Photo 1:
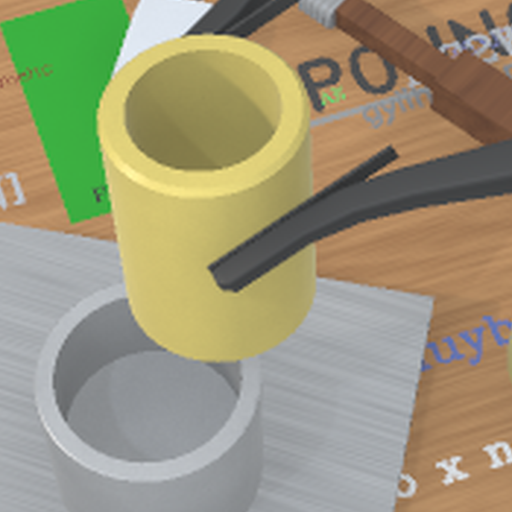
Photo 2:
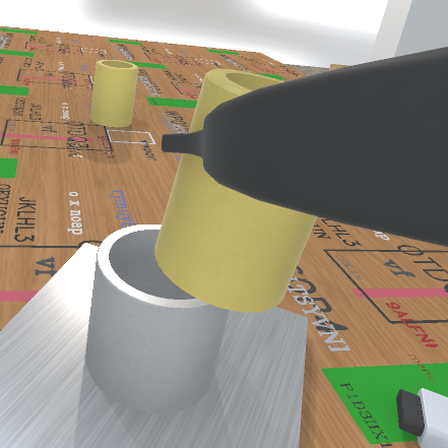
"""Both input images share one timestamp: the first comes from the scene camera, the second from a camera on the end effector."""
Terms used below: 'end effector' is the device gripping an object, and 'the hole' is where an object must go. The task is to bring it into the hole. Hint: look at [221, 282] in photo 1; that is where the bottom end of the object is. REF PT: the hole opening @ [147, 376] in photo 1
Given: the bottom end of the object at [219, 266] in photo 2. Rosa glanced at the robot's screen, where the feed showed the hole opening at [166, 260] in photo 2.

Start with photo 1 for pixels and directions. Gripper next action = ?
Tilt the object's rear end 6° nearer to the camera, pivoting on its lower end. Move the object 16.7 mm to the left and 13.5 mm nearer to the camera. Then push it straight in.
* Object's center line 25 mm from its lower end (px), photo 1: [213, 206]
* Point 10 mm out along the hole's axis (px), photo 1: [144, 353]
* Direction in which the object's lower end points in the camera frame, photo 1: [0.05, 0.53, 0.85]
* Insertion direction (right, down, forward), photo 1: [0.01, 0.44, 0.90]
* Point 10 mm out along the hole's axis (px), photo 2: [171, 234]
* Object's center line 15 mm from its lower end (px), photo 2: [234, 221]
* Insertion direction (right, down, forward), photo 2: [-0.13, 0.93, 0.36]
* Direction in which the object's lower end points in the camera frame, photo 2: [-0.23, 0.91, 0.33]
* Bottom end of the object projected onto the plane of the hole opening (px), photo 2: [211, 299]
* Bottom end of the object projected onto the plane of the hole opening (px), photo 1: [223, 311]
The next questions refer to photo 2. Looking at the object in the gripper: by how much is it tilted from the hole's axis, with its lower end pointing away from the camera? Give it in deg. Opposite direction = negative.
-2
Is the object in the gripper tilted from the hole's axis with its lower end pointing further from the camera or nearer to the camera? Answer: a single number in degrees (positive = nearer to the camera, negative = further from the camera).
2
